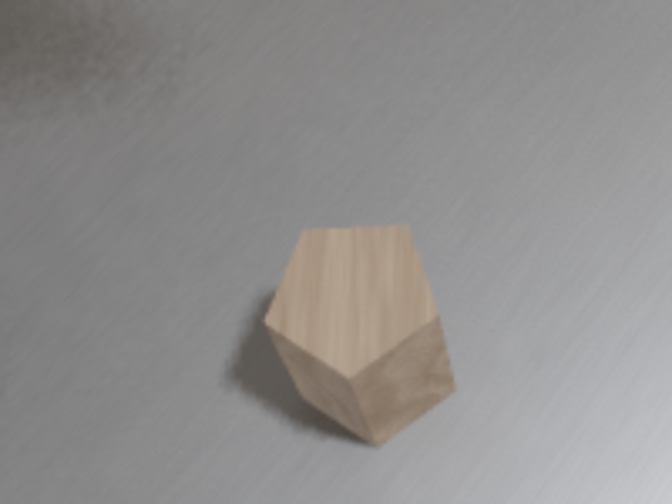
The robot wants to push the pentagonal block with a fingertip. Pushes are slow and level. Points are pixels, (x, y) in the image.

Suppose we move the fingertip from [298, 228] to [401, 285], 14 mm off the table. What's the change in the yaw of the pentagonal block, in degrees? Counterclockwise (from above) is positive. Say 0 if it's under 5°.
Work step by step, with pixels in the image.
In the image, it goes mostly right.
The center of mass is at [367, 334]. Projected to the push's height, it's at [372, 348].
The push's line passes above the center of mass.
Pushing right, above the center of mass, turns it clockwise.
Answer: -17
